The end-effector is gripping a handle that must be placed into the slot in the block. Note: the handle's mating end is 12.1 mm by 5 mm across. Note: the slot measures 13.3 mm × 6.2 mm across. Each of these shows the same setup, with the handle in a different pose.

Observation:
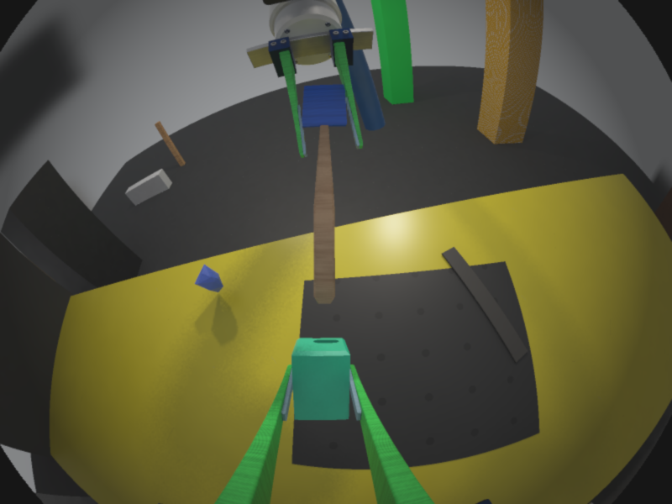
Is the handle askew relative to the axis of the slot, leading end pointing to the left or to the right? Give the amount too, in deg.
0°
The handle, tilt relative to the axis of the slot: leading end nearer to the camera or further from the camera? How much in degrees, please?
0°
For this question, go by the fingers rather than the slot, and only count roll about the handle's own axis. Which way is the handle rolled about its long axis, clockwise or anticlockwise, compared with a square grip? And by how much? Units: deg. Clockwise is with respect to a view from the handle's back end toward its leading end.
Anticlockwise, 2°
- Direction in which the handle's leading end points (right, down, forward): [0.00, 0.99, -0.11]
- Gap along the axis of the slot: 0.0189 m

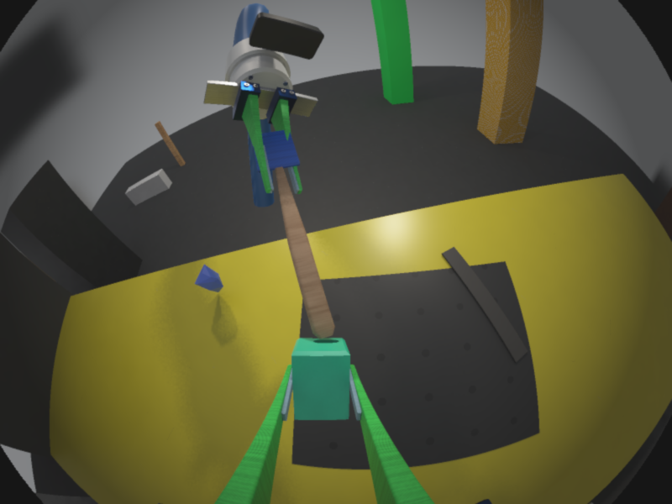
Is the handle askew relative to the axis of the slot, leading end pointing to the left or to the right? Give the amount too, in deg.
Right, 17°
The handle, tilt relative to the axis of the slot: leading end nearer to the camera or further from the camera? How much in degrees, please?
Nearer, 14°
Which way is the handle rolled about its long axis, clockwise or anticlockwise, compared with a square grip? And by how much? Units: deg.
Clockwise, 20°
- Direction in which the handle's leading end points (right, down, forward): [0.29, 0.90, -0.33]
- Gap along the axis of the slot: 0.0024 m

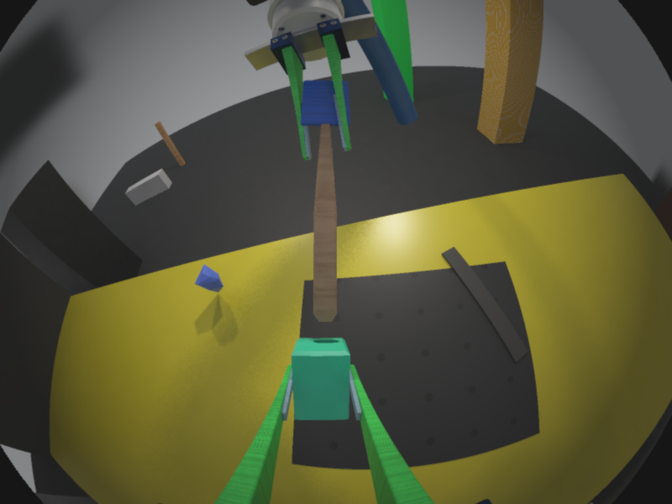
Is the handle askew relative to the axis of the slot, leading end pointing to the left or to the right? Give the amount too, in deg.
0°
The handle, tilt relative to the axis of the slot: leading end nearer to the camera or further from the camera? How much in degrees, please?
0°
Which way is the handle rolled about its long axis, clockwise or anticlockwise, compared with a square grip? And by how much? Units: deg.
Anticlockwise, 17°
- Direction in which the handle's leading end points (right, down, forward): [0.00, 0.99, -0.10]
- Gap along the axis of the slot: 0.0110 m

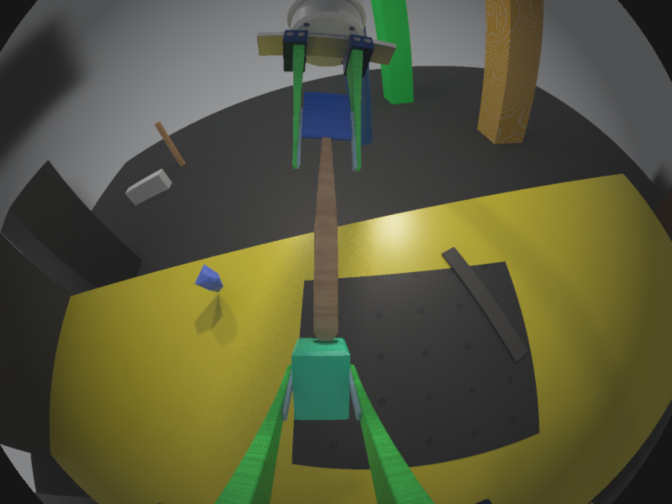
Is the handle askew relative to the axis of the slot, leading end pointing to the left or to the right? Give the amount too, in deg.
0°
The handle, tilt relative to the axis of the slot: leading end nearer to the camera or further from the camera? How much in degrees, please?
Nearer, 3°
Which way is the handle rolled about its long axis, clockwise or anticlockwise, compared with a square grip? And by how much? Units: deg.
0°
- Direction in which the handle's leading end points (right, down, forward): [0.00, 0.99, -0.16]
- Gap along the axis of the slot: 0.0021 m

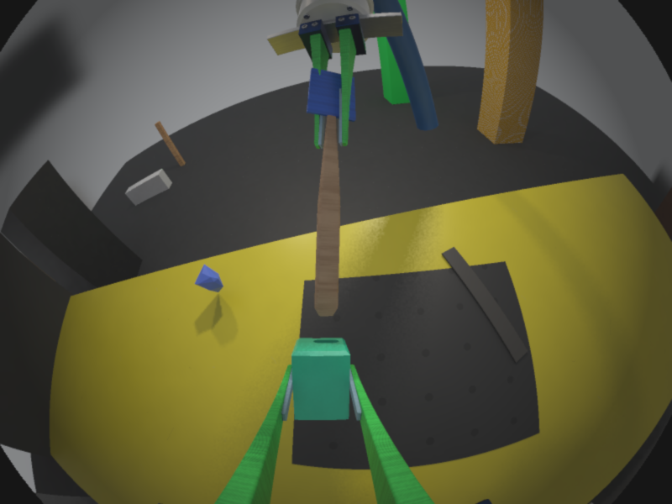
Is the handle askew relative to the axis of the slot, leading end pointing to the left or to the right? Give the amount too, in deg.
Left, 2°
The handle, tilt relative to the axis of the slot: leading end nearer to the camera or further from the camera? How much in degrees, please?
Further, 2°
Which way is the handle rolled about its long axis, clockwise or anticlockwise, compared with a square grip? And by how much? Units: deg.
Anticlockwise, 32°
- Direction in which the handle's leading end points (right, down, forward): [-0.03, 1.00, -0.08]
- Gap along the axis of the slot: 0.0143 m

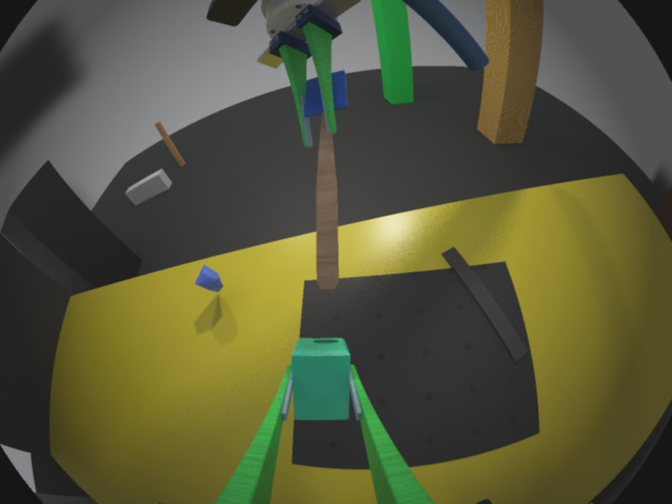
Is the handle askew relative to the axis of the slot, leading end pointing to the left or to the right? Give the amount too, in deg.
0°
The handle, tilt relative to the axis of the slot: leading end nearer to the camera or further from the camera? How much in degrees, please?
Nearer, 3°
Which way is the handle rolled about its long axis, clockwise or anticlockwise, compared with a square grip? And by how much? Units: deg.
Anticlockwise, 24°
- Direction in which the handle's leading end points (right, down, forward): [0.01, 0.99, -0.15]
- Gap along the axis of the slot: 0.0277 m

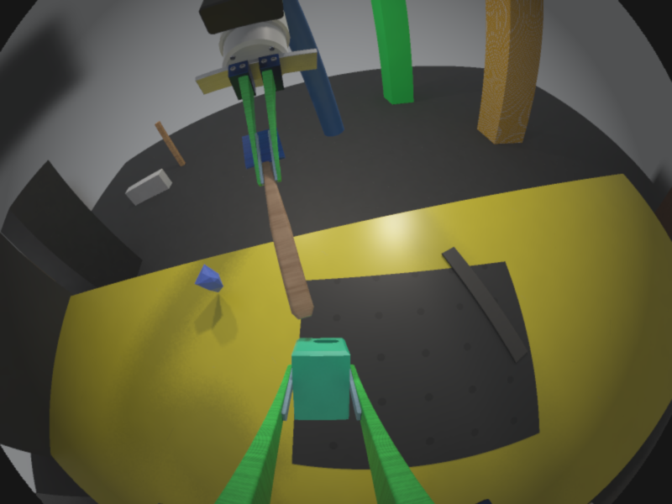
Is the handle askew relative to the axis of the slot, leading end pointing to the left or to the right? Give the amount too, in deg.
Right, 16°
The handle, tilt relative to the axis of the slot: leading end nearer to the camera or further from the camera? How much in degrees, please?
Nearer, 19°
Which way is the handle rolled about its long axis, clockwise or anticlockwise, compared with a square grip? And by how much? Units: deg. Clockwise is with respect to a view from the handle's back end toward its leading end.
Anticlockwise, 1°
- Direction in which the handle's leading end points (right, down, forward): [0.30, 0.87, -0.39]
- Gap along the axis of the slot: 0.0130 m

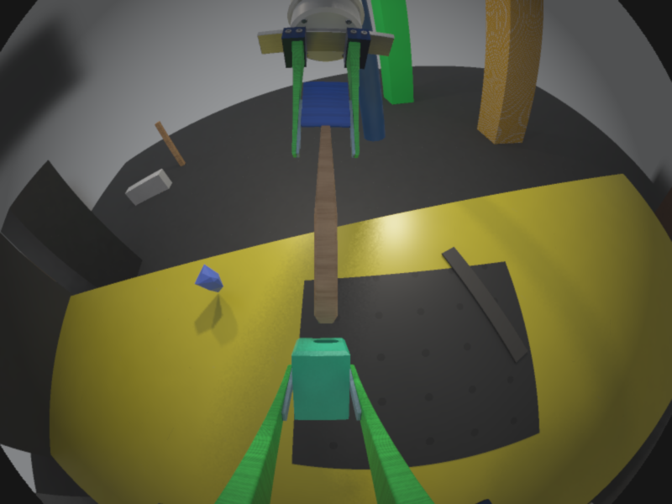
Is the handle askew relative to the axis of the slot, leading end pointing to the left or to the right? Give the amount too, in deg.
0°
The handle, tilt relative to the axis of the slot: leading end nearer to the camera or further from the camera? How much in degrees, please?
0°
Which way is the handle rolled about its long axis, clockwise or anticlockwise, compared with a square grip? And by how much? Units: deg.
0°
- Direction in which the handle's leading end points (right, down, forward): [0.00, 0.99, -0.11]
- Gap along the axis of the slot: 0.0101 m
